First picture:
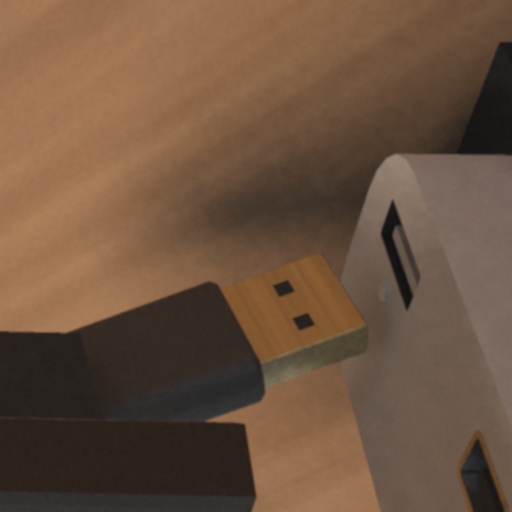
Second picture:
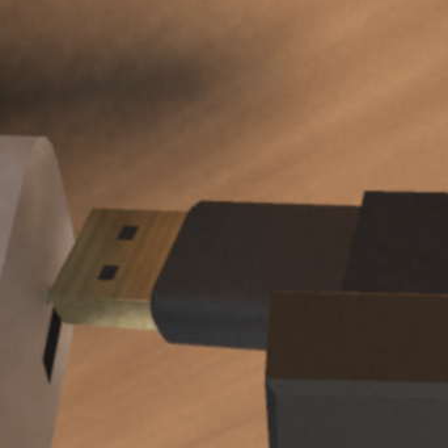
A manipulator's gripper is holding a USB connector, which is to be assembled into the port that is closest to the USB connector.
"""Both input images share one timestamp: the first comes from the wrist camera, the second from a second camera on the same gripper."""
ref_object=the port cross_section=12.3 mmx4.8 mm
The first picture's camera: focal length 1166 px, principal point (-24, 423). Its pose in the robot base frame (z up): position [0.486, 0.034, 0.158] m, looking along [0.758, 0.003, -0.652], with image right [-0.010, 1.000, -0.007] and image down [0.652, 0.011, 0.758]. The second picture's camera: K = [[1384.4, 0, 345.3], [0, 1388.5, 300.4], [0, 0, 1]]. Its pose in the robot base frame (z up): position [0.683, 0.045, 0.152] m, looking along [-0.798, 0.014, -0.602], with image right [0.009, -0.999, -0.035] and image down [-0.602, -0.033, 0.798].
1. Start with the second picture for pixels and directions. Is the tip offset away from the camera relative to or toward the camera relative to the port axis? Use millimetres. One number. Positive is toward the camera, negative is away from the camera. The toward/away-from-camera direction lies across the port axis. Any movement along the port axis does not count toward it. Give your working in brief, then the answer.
The second picture: tip at (77, 265), port at (55, 325)
The first picture: tip at (344, 300), port at (399, 254)
Let g be the gap along the axis, d the offset away from the second picture's camera, and s the offset downward in the second picture
s ≈ -6.3 mm
In the second picture it looks 2.0 mm out along the axis: 0.98 g + 0.22 d = 2.0
In the first picture it looks 5.1 mm across the axis (down is positive): -1.0 d + 0.07 s = 5.1
Solving: g = 3.3 mm, d = -5.5 mm
Final answer: 5.5

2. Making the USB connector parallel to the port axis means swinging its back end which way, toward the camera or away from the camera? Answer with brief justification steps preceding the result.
If it were straight, the USB connector would be seen about 78° from end-on
It's seen about 58° from end-on
Its back end leans 78 - 58 = 20° toward the camera, so its tip points away from the camera
Final answer: Away

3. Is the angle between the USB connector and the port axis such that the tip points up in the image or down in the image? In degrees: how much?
Up, 1°

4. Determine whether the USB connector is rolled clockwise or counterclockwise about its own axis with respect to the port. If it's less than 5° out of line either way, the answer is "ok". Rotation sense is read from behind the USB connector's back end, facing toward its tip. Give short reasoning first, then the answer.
Across its tip, its midline runs from (54, 310) to (99, 221)
Matched to the port, that would run from (54, 311) to (98, 220)
So it's rolled about 2° clockwise
Final answer: ok
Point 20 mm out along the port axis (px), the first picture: (203, 251)
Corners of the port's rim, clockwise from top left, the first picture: (392, 197), (421, 277), (406, 313), (380, 233)
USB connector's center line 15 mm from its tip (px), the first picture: (212, 347)
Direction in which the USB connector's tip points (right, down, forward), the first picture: [0.94, -0.34, -0.05]
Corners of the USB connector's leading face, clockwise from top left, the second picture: (91, 206), (107, 236), (63, 325), (44, 296)
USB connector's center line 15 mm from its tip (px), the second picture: (209, 272)
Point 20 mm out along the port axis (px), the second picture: (244, 331)
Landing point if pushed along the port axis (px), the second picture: (45, 264)
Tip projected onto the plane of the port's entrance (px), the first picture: (374, 301)

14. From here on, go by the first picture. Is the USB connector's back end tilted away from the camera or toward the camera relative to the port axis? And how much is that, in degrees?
0°
